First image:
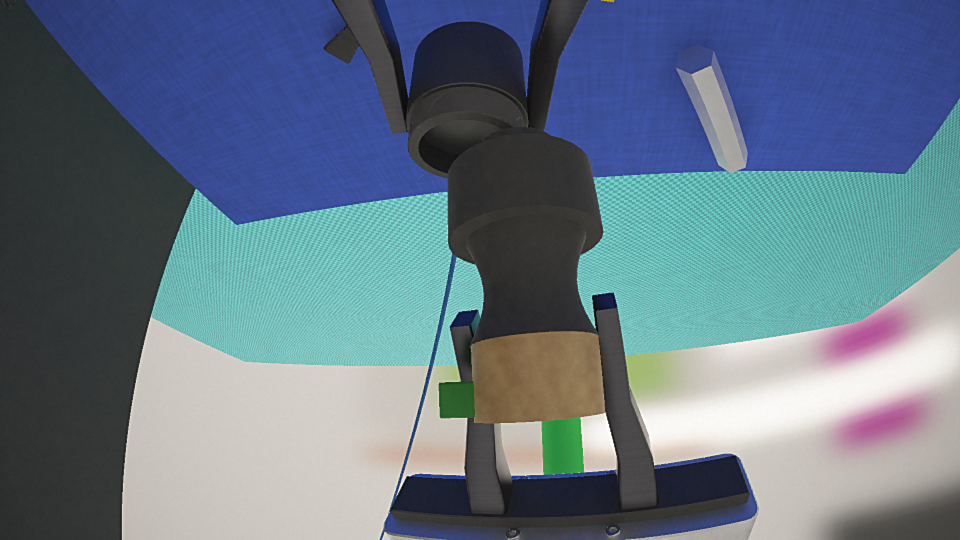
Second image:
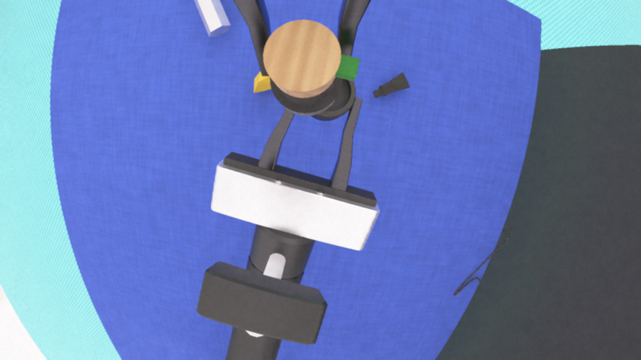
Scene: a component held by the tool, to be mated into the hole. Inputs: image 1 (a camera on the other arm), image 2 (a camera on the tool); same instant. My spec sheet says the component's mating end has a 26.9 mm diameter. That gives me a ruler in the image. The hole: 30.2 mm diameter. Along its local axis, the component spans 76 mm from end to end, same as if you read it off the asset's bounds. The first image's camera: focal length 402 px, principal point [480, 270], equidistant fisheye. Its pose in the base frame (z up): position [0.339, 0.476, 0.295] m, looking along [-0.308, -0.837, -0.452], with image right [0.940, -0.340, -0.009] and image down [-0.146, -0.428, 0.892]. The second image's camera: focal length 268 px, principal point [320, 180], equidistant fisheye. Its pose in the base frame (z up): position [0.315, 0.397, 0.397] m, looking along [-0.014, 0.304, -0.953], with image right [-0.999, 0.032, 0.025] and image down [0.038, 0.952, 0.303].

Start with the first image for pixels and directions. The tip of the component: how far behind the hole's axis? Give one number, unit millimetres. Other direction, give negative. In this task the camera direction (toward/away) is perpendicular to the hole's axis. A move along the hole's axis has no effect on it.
-2.3
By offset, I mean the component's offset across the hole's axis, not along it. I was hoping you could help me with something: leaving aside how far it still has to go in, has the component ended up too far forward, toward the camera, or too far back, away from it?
forward
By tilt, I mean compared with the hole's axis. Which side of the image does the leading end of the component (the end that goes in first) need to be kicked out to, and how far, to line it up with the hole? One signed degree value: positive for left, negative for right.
-2°
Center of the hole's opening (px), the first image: [466, 150]
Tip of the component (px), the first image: [517, 153]
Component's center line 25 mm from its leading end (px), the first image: [524, 227]
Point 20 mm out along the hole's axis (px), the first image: [465, 206]
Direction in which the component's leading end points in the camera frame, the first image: [-0.04, -0.94, 0.33]
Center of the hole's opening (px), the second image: [330, 90]
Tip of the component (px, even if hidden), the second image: [307, 86]
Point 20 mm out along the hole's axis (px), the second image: [333, 85]
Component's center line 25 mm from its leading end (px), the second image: [306, 79]
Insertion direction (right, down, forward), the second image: [-0.06, -0.17, 0.98]
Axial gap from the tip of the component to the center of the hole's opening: 3.1 mm
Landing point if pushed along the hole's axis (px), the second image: [307, 87]
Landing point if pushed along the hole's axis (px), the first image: [516, 145]
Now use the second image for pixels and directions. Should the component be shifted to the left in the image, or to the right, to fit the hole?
It should be shifted to the right.
